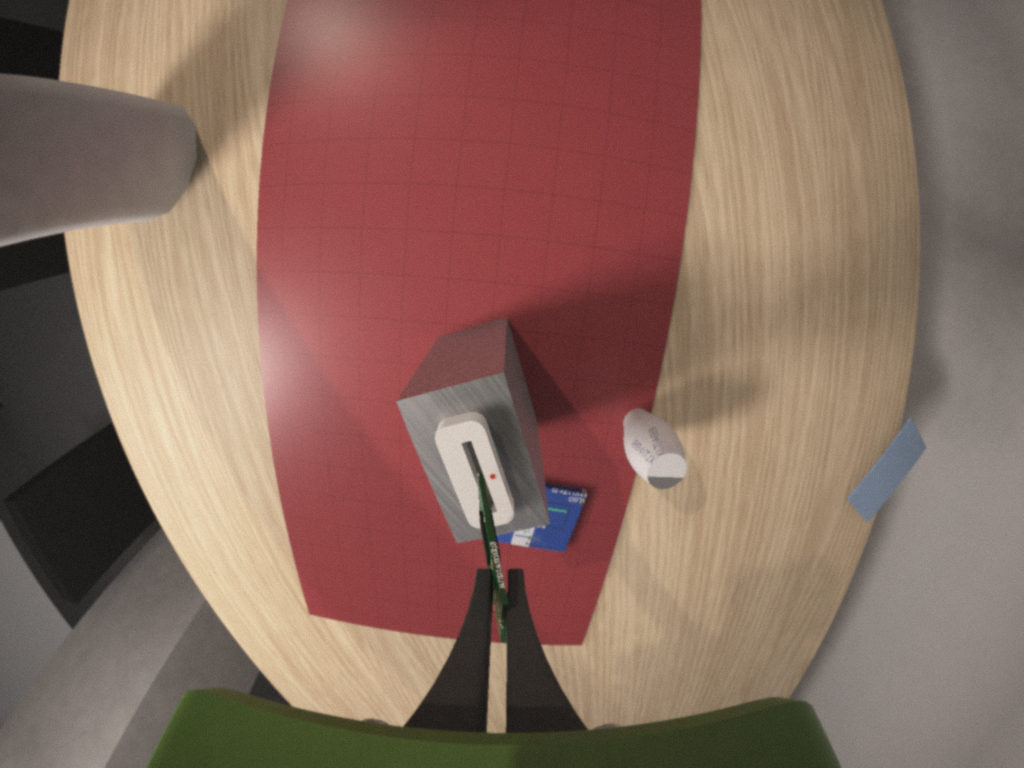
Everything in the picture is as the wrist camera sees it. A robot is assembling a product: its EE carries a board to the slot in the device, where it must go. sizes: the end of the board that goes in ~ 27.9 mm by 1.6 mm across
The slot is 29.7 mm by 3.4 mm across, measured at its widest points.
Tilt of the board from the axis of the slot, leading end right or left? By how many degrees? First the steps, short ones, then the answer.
Leading end at (481, 501)
30 mm back along its center line: (496, 586)
If it were straight, that would be at (474, 568)
The difference has a component of 25.0 px right
At about 3.81 px/mm, that's 25.0 / 3.81 = 6.6 mm
Its back end leans asin(6.6 / 30) = 13° that way, so its leading end points left
So: left, 13°

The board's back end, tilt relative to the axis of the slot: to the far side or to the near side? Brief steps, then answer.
Leading end at (481, 501)
30 mm back along its center line: (496, 586)
If it were straight, that would be at (474, 568)
The difference has a component of 20.4 px to the far side
At about 2.58 px/mm, that's 20.4 / 2.58 = 7.9 mm
Its back end leans asin(7.9 / 30) = 15° that way, so its leading end points to the near side
So: far side

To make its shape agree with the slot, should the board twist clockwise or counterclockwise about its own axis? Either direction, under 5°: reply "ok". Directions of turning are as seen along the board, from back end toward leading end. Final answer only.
counterclockwise
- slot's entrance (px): (480, 479)
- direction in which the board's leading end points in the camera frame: [-0.18, -0.60, 0.78]
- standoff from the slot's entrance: 13.2 mm
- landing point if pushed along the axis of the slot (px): (483, 479)
